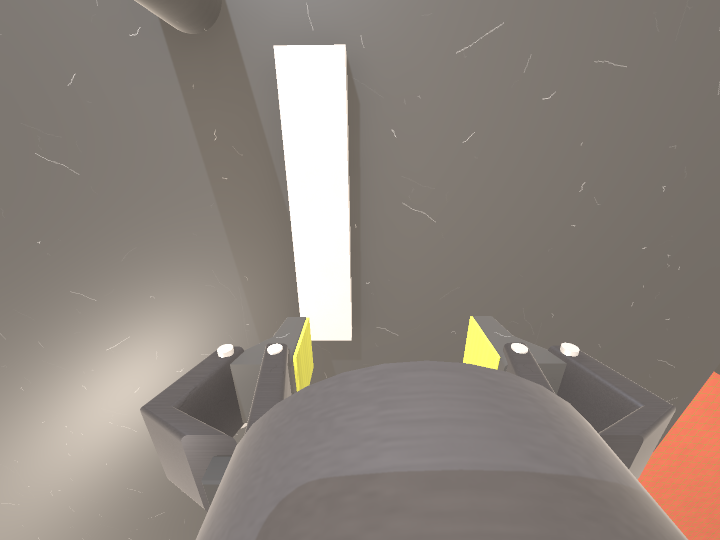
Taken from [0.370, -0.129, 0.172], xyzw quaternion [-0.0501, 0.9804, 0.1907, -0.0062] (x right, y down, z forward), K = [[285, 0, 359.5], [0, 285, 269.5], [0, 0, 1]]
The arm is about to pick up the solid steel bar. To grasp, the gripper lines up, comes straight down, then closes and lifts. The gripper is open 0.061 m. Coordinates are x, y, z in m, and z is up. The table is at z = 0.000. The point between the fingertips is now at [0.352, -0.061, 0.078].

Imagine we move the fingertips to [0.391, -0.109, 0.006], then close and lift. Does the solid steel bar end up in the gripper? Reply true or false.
true
